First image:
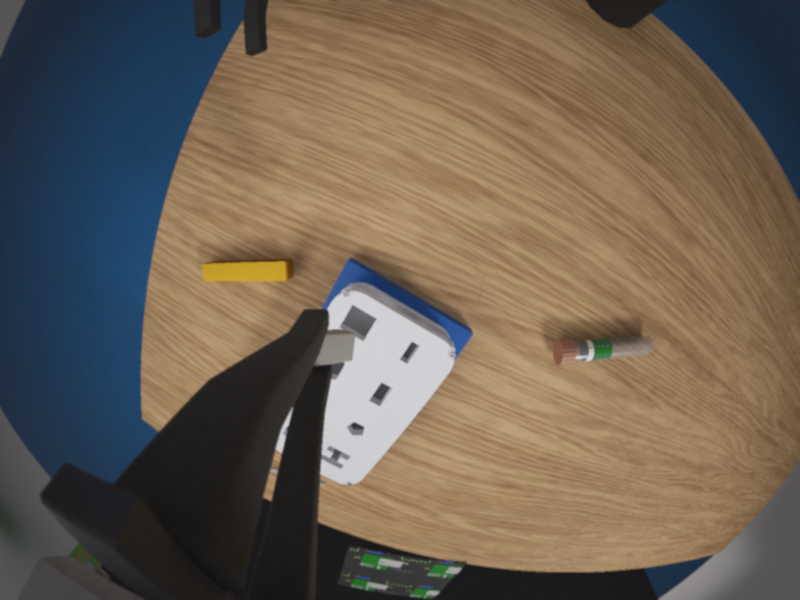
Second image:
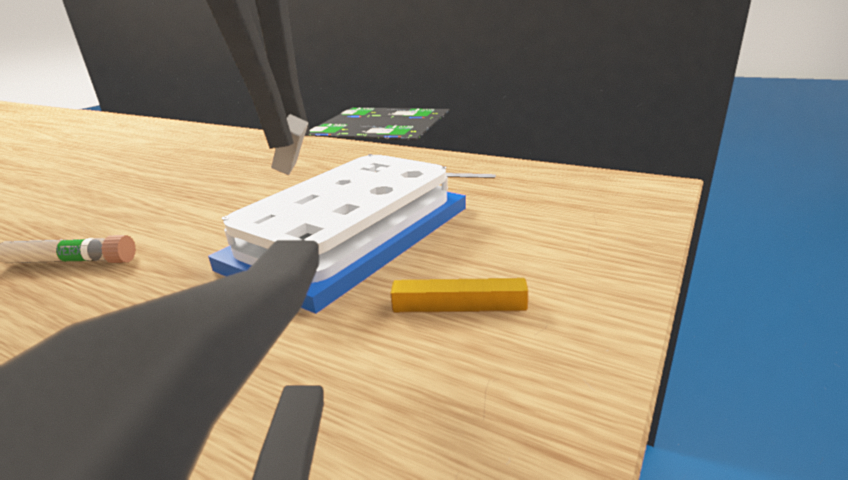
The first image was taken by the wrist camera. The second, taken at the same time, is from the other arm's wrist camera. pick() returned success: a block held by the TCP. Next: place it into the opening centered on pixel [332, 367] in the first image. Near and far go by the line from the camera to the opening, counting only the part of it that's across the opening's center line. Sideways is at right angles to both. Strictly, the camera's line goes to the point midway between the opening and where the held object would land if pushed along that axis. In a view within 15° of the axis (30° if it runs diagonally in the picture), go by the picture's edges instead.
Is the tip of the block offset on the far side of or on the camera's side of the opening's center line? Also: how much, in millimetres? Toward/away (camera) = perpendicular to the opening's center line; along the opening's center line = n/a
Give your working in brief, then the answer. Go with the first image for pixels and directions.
The first image: tip at (346, 344), opening at (332, 367)
The second image: tip at (283, 165), opening at (346, 209)
Let g be the gap along the axis, d the offset away from the first image's camera, and s the offset to the right in the first image
s ≈ 0.7 mm
In the first image it looks -13.1 mm out along the axis: 0.53 g + 0.85 d = -13.1
In the second image it looks 29.0 mm out along the axis: 0.92 g + 0.27 d + 0.27 s = 29.0
Solving: g = 43.9 mm, d = -42.8 mm
Answer: Camera's side, 42.8 mm
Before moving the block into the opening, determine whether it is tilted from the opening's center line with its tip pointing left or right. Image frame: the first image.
Right
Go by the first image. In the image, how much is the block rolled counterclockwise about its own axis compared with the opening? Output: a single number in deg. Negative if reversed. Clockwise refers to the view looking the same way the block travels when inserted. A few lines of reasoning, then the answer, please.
Across its tip, its midline runs from (344, 357) to (347, 331)
Matched to the opening, that would run from (340, 354) to (352, 334)
So it's rolled about 28° counterclockwise
Answer: +28
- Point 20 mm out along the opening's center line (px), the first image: (323, 382)
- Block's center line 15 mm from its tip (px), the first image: (324, 346)
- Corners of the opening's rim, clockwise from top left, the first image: (328, 353), (346, 363), (335, 381), (318, 371)
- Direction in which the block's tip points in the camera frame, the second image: [-0.39, 0.62, 0.68]
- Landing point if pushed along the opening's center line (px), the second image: (297, 234)
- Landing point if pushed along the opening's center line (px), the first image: (362, 316)
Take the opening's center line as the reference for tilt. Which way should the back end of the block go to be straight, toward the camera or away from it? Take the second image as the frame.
Away from the camera, by 26°.
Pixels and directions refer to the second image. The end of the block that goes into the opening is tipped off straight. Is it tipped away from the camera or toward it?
away
